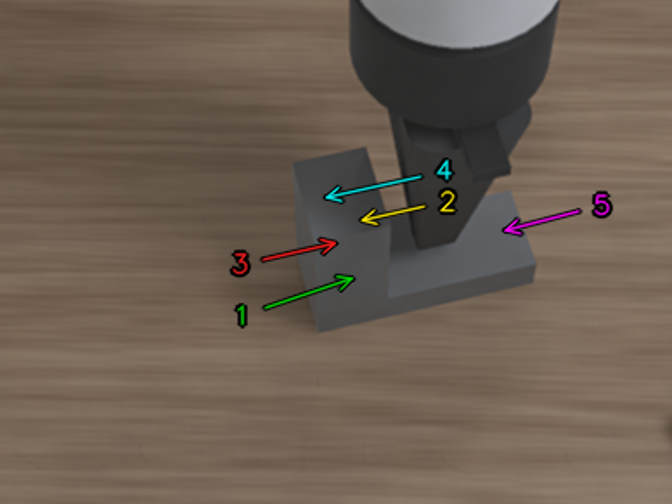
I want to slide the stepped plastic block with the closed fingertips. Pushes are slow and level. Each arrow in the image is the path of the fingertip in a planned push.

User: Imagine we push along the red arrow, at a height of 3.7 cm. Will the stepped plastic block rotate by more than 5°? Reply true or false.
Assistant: false
